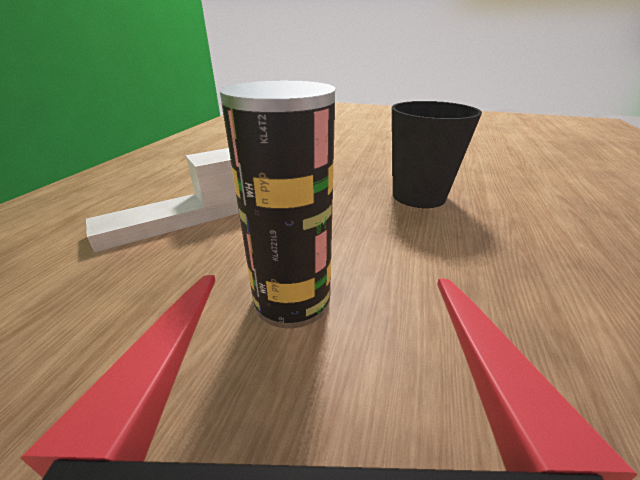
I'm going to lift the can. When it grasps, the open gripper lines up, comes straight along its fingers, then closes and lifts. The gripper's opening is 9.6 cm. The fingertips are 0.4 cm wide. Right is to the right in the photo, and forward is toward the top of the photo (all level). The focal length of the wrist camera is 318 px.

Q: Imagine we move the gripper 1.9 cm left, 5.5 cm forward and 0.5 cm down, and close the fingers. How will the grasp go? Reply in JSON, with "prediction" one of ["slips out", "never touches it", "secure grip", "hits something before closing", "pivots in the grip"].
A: {"prediction": "secure grip"}
